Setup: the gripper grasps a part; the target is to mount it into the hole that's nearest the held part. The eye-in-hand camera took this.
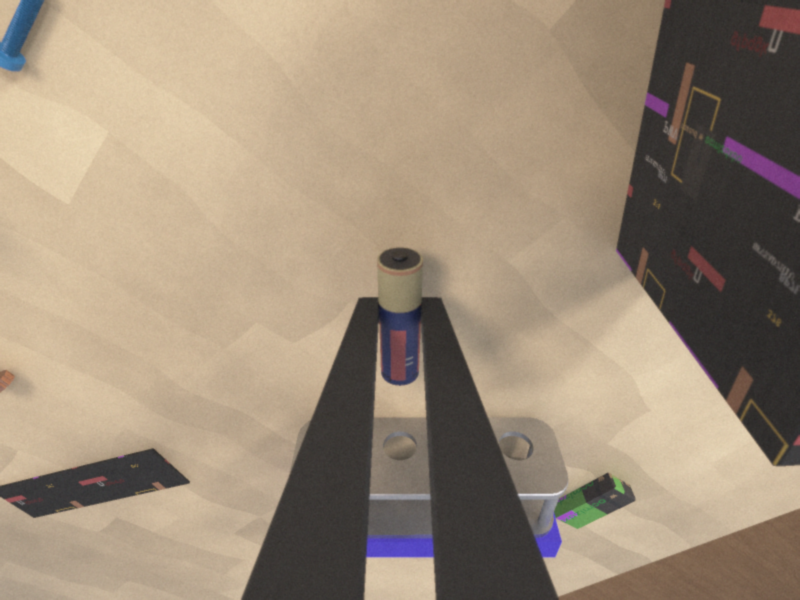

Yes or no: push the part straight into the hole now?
Yes. It's lined up and straight, so slide it straight in.

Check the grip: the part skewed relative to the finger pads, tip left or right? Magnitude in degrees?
0 degrees

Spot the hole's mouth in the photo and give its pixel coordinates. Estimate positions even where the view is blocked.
[400, 445]

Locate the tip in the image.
[400, 372]

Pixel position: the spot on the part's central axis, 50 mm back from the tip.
[400, 258]

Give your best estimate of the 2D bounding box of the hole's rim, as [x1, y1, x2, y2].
[383, 431, 416, 460]

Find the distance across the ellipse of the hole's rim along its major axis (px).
34 px

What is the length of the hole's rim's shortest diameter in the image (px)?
29 px

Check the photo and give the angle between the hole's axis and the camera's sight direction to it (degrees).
36 degrees

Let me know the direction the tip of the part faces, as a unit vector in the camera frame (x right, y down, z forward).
[0.00, 0.80, 0.60]

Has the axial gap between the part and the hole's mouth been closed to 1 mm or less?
no

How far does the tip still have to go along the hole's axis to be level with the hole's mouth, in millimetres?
45 mm

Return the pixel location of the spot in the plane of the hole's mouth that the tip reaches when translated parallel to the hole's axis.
[400, 445]

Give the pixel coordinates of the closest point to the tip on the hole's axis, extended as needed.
[400, 372]
